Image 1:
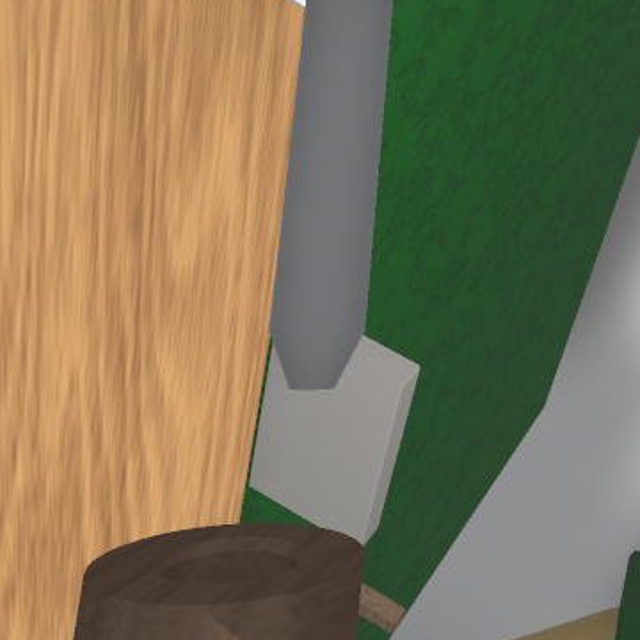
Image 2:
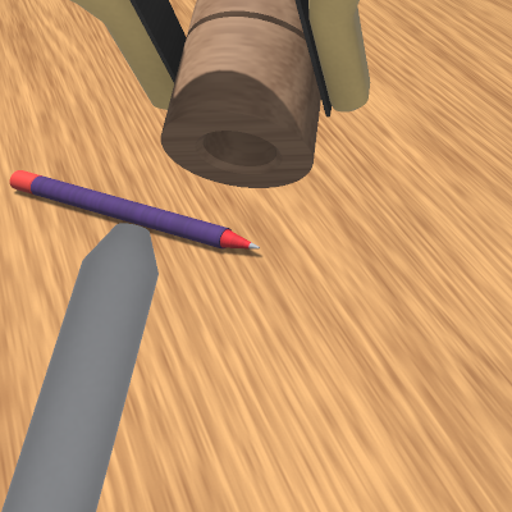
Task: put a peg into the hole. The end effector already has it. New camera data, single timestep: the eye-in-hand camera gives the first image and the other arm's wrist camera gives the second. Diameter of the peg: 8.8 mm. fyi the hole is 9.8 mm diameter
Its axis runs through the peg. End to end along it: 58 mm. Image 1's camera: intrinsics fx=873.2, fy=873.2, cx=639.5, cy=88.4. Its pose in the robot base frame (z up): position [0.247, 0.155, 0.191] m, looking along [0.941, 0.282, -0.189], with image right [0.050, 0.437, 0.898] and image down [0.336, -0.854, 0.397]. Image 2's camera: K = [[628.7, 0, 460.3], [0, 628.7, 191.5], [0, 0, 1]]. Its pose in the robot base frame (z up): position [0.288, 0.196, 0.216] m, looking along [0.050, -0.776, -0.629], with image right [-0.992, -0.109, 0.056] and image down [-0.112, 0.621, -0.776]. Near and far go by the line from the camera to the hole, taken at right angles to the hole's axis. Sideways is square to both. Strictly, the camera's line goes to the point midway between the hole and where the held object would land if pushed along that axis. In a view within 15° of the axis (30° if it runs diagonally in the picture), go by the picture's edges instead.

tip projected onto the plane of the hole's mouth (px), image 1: (297, 517)
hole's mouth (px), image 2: (239, 153)
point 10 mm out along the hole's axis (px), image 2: (227, 218)
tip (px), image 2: (132, 229)
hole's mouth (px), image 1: (232, 558)
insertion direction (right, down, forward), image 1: [-0.04, 0.98, -0.21]
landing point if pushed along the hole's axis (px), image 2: (152, 154)
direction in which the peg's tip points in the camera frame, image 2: [0.04, -0.90, 0.44]
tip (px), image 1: (312, 388)

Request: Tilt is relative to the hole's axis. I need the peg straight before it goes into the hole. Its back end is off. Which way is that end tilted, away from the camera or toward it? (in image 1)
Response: Away from the camera.

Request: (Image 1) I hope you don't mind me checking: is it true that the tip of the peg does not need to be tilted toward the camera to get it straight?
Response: Yes

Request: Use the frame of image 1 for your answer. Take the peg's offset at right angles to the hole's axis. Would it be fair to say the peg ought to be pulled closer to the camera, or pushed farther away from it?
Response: pulled

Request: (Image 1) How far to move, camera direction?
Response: 11.1 mm toward the camera.
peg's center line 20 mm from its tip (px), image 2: (86, 388)
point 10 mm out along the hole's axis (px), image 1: (249, 425)
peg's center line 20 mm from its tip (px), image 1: (332, 180)
